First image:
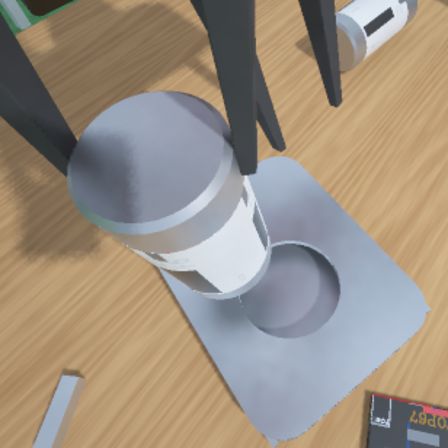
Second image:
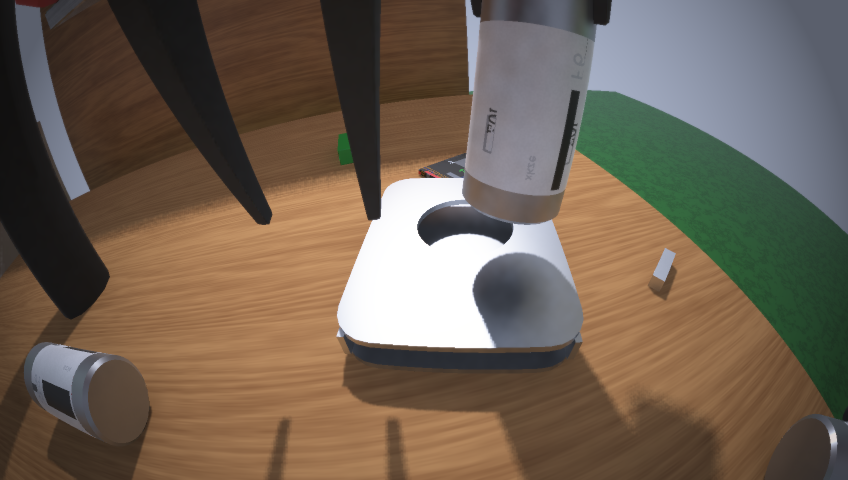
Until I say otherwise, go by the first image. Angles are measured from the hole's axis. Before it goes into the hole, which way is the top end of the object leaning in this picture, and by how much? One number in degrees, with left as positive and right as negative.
5°
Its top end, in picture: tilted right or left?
left
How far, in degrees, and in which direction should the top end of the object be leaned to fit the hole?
5° to the right
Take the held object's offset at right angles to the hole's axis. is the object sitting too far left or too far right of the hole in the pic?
too far left
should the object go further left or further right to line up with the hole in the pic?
further right
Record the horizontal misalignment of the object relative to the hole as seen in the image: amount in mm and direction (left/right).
26.1 mm left
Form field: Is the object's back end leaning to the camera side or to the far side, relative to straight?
The back end leans 8° to the camera side.
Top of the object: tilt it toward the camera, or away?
Away
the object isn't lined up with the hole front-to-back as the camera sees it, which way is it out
back, away from the camera
